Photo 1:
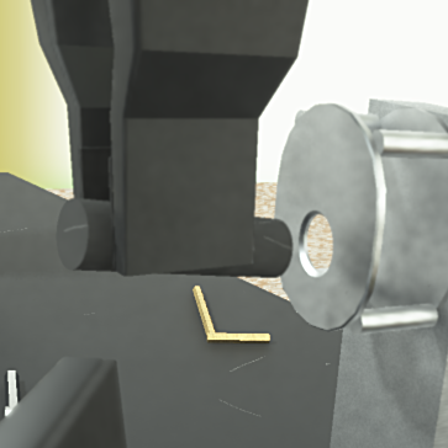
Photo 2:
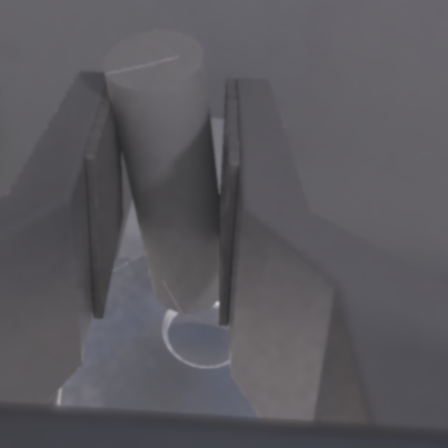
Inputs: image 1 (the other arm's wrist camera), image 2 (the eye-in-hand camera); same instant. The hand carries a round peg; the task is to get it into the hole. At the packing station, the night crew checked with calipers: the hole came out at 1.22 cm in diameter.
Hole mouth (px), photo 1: (315, 243)
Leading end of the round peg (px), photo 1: (274, 248)
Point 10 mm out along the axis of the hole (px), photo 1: (272, 245)
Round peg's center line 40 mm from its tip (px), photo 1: (83, 234)
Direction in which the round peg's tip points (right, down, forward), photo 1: [0.73, -0.01, 0.69]
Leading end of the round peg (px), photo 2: (190, 278)
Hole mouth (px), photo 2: (204, 329)
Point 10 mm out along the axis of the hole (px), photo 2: (208, 285)
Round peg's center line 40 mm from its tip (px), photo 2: (155, 72)
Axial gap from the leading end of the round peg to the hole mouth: 11.2 mm
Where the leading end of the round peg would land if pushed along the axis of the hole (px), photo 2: (186, 327)
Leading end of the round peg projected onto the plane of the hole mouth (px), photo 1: (322, 246)

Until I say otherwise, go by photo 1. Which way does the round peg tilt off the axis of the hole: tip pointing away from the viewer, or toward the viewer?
Away

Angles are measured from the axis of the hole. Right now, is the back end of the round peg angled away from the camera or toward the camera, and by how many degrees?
Toward the camera, 10 degrees

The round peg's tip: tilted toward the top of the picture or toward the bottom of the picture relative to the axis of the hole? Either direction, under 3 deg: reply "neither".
Down

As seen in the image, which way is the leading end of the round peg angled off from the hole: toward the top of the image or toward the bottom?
bottom

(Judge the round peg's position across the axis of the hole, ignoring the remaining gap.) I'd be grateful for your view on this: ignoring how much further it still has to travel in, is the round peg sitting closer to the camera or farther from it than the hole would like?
closer

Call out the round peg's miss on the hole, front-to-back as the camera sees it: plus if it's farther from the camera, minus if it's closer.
-2.8 mm
